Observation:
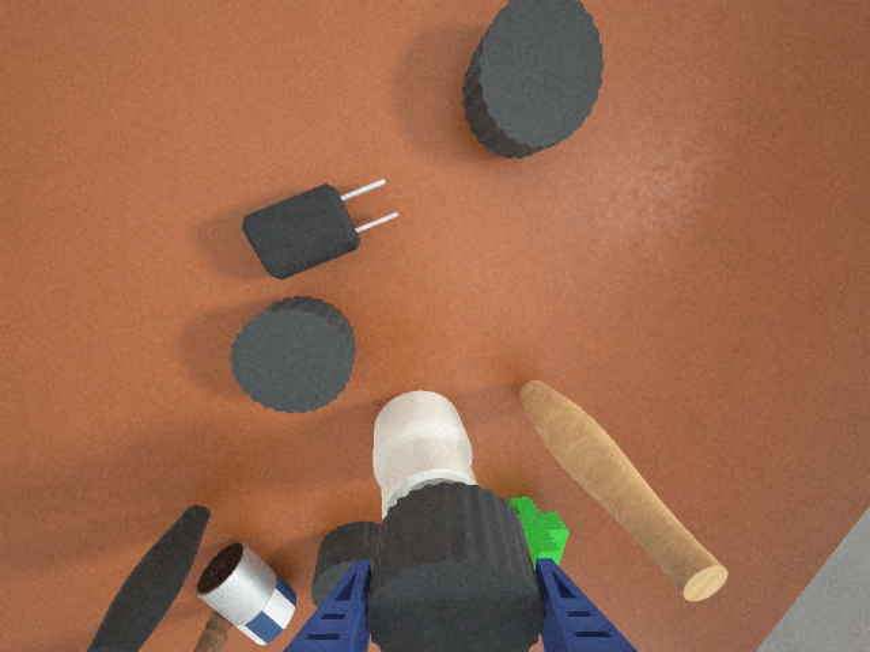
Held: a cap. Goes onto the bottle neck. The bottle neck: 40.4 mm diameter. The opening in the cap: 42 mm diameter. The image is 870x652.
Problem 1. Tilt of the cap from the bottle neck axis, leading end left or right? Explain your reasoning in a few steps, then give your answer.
Leading end at (451, 537)
20 mm back along its center line: (454, 609)
If it were straight, that would be at (467, 607)
The difference has a component of 13.2 px left
At about 3.78 px/mm, that's 13.2 / 3.78 = 3.5 mm
Its rear end leans asin(3.5 / 20) = 10° that way, so its leading end points right
=> right
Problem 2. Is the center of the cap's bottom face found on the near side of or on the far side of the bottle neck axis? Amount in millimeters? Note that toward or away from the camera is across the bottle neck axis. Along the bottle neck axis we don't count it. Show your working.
Leading end at (451, 537), bottle neck at (433, 511)
Gap along the axis ≈ 20.1 mm
Pushed straight on, it lands at (439, 488)
Its miss has a component of 21.0 px to the near side
Scale that way ≈ 1.93 px/mm
Offset = 21.0 / 1.93 = 10.9 mm
=> near side, 10.9 mm
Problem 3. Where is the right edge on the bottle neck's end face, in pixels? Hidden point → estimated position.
(480, 498)
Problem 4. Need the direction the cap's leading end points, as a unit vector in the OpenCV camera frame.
[0.01, -0.32, 0.95]
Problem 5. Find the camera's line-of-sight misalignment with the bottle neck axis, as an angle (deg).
50 degrees
